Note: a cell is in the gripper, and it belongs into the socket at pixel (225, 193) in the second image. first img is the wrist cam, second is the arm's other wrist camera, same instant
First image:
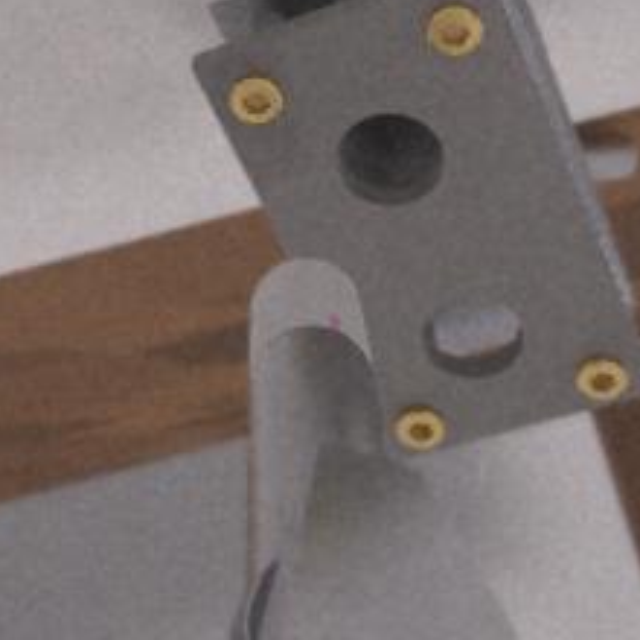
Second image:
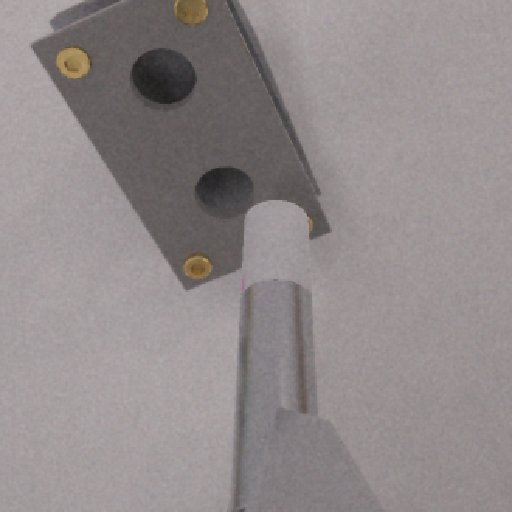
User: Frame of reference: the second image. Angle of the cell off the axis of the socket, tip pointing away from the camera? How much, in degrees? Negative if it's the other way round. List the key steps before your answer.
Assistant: If it were straight, the cell would be seen about 33° from end-on
It's seen about 49° from end-on
Its back end leans 49 - 33 = 16° further from the camera, so its tip points nearer to the camera
Final answer: -16
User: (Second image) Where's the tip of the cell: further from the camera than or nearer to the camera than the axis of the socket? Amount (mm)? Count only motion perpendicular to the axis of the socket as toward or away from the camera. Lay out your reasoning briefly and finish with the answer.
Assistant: The second image: tip at (276, 219), socket at (225, 193)
The first image: tip at (305, 309), socket at (390, 160)
Let g be the gap along the axis, d the offset away from the second image's camera, and s the offset to the right in the second image
s ≈ 8.6 mm
In the second image it looks 4.9 mm out along the axis: 0.5 g + 0.86 d - 0.06 s = 4.9
In the first image it looks 14.1 mm out along the axis: 0.54 g - 0.84 d + 0.04 s = 14.1
Solving: g = 18.5 mm, d = -4.5 mm
Final answer: nearer, 4.5 mm
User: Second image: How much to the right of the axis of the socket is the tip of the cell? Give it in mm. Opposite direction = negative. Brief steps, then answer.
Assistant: Tip at (276, 219), socket at (225, 193)
Gap along the axis ≈ 18.4 mm
Pushed straight in, it lands at (266, 167)
Its miss has a component of 44.2 px to the right
Scale that way ≈ 5.17 px/mm
Offset = 44.2 / 5.17 = 8.5 mm
Final answer: 8.5
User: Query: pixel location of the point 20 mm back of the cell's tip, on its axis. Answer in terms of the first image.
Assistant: (315, 415)
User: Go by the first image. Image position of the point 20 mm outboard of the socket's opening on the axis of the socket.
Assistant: (391, 280)
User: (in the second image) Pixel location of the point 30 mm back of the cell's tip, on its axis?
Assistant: (276, 398)
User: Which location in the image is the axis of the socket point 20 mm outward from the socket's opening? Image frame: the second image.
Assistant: (228, 254)
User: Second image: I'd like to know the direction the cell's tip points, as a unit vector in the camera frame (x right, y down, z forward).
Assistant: [0.02, -0.66, 0.75]
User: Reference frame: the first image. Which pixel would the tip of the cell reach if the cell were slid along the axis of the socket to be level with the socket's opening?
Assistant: (315, 197)
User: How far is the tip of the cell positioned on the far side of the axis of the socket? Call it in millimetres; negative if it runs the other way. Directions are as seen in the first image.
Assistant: 5.3
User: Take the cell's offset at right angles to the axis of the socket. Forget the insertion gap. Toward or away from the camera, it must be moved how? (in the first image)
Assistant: Toward the camera
